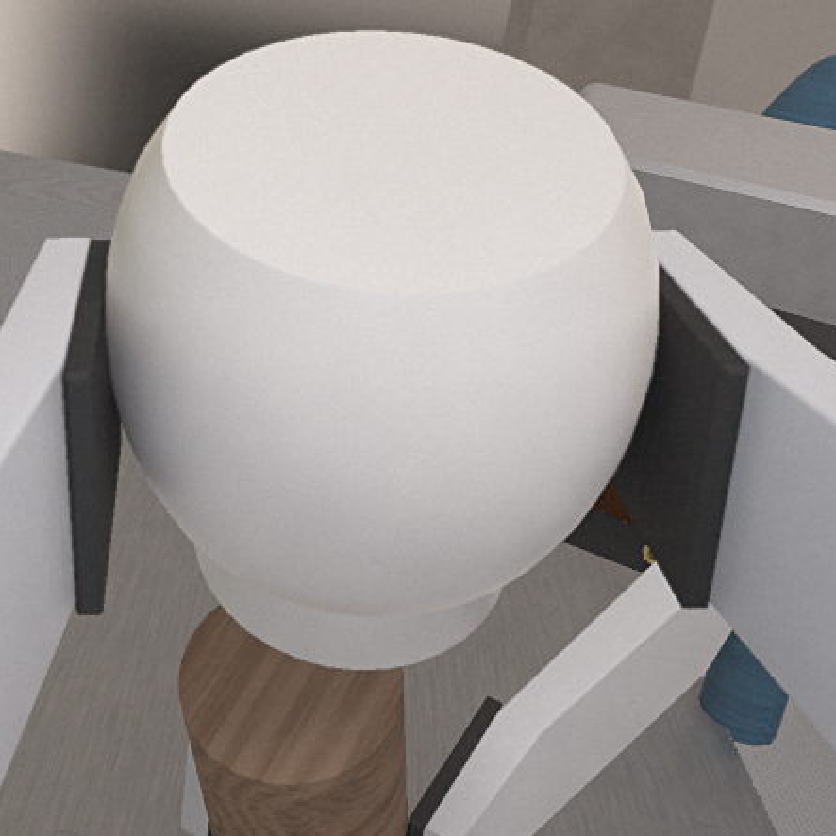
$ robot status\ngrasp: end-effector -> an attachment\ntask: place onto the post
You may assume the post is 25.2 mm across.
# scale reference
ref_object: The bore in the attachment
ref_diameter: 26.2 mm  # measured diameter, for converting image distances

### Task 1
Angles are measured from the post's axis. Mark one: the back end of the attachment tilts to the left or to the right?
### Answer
right
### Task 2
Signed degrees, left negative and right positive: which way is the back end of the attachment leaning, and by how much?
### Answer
+6°
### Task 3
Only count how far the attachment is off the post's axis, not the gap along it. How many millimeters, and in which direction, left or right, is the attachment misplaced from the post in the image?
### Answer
8.0 mm, right
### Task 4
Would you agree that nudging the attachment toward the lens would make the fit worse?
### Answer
No
